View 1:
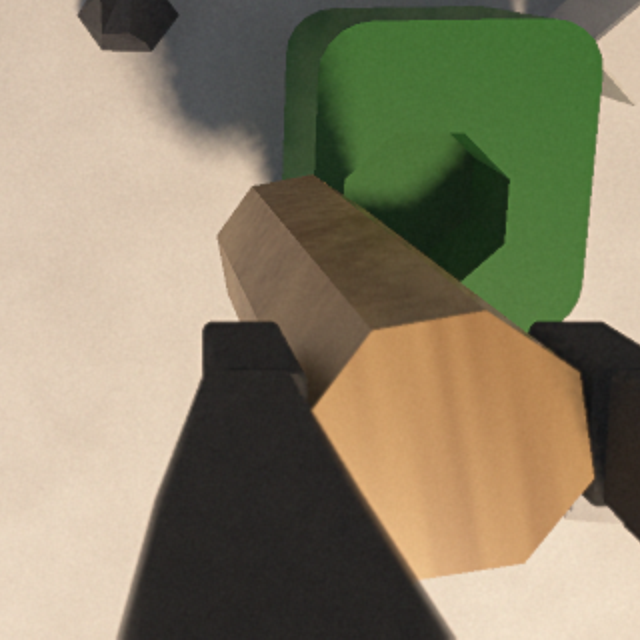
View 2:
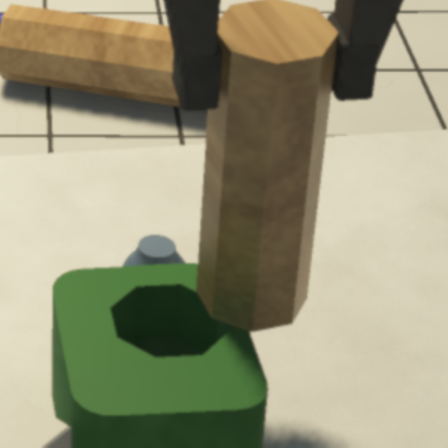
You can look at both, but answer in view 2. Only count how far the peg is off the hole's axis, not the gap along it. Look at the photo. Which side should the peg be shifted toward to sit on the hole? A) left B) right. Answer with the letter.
A
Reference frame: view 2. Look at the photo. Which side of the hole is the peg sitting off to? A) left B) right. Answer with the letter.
B
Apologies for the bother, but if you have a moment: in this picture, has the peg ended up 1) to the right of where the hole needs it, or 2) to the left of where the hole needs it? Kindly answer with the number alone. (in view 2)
1
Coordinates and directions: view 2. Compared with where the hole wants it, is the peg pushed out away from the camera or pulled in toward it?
Pushed out
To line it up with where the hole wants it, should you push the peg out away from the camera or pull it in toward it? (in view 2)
Pull in
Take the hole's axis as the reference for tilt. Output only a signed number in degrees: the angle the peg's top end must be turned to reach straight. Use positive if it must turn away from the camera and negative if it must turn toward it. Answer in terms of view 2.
4
